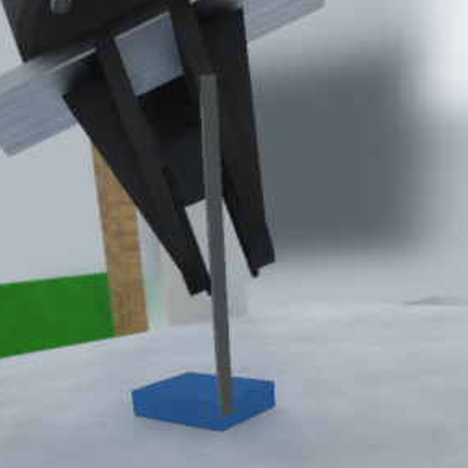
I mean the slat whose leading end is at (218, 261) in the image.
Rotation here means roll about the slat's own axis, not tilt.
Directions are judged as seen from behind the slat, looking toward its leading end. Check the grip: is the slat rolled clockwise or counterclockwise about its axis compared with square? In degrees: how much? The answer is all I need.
counterclockwise, 17 degrees

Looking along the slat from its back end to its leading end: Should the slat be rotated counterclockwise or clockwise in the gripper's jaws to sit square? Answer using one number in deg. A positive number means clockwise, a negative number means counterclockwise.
17

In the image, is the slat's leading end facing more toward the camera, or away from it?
toward

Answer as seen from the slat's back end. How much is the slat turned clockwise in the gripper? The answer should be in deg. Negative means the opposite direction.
-17

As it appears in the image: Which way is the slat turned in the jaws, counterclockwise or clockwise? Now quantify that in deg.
clockwise, 17 degrees
